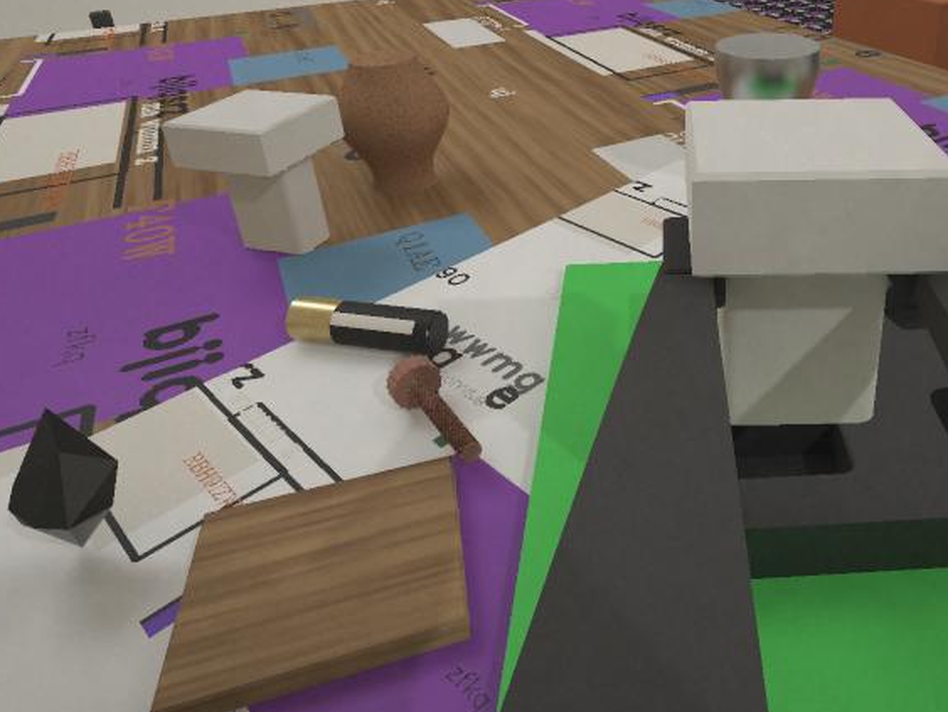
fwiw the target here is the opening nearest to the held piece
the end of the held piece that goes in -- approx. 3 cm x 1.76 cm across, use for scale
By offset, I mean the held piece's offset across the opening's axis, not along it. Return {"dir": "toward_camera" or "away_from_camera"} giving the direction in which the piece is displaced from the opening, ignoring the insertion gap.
{"dir": "toward_camera"}

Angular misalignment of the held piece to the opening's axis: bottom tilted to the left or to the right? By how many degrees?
0°

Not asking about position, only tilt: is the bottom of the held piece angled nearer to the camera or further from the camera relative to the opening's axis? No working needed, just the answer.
Nearer

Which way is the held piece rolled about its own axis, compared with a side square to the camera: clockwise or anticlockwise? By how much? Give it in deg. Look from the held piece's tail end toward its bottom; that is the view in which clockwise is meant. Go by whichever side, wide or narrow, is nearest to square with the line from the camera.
11° anticlockwise

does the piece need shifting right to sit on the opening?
no

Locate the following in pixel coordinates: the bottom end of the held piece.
(791, 399)

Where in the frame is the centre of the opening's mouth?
(781, 445)

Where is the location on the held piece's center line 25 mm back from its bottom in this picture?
(797, 293)

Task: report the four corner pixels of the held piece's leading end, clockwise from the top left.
(721, 378), (851, 375), (868, 422), (726, 425)

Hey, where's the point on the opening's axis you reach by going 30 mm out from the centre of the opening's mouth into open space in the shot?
(786, 339)

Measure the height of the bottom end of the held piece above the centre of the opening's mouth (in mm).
24.5

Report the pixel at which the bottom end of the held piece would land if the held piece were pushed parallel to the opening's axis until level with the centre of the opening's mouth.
(786, 488)

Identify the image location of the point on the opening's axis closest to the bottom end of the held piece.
(785, 360)

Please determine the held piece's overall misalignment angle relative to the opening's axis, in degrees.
3
